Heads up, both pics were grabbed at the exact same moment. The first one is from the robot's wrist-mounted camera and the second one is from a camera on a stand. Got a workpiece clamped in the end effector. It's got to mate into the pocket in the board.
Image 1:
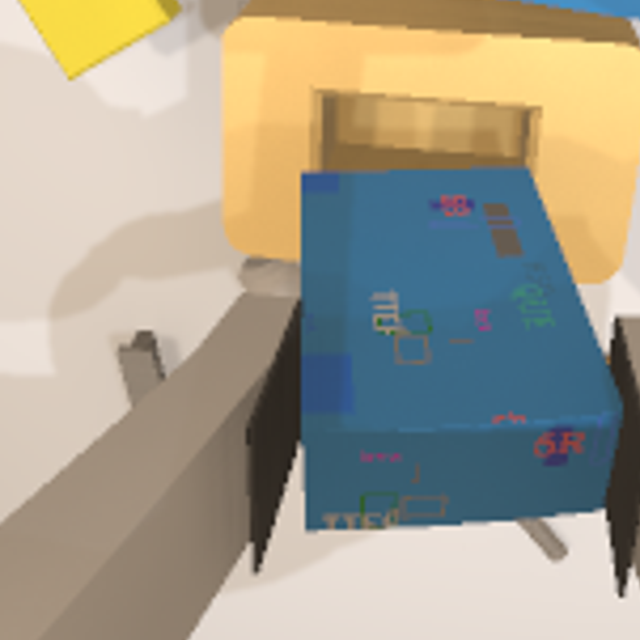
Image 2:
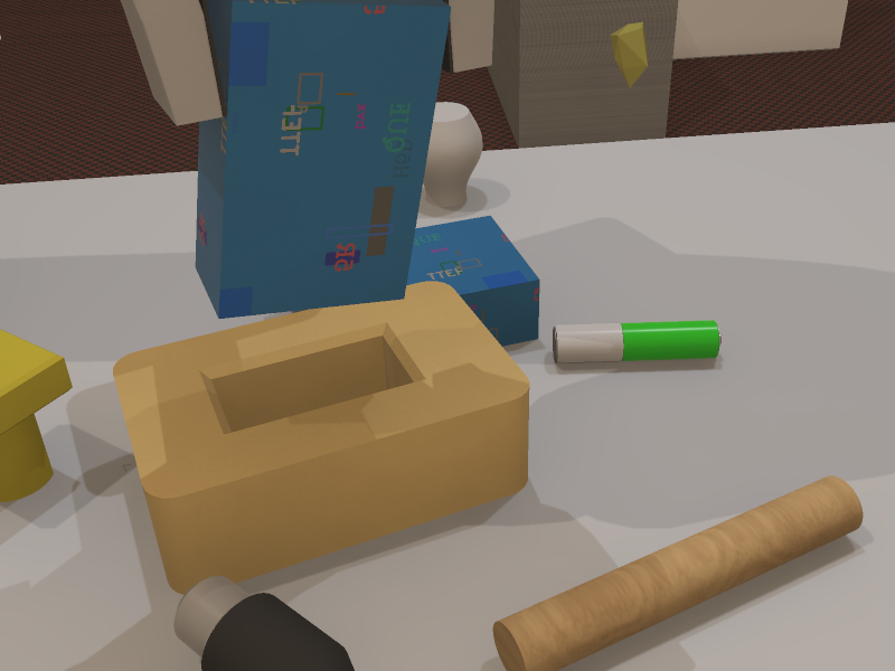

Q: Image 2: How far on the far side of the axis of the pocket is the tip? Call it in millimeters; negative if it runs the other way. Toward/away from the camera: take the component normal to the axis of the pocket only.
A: -0.7
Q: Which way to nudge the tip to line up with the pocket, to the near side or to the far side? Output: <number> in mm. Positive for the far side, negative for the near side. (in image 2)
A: +0.7
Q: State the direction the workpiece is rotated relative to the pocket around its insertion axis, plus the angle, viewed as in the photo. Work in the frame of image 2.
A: counterclockwise, 2°
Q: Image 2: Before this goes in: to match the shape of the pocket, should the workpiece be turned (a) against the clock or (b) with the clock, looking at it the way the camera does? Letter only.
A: b
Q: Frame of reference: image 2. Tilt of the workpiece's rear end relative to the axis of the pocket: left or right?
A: Right
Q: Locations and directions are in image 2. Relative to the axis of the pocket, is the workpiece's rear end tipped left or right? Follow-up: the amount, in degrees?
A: 11 degrees right
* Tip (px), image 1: (414,216)
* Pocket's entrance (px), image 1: (422,155)
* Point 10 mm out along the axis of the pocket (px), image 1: (419,177)
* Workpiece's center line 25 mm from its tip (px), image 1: (429,300)
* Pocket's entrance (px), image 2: (311,374)
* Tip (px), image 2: (300,283)
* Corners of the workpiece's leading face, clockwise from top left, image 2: (195,268), (371,253), (404,299), (218,319)
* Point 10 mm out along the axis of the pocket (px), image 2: (306,338)
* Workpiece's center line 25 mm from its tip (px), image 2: (310,178)
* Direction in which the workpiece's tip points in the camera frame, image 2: [-0.16, 0.82, 0.55]
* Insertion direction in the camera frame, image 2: [0.03, 0.83, 0.56]
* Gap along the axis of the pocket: 24.6 mm
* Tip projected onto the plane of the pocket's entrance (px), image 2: (312,376)
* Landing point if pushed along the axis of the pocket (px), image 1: (422,159)
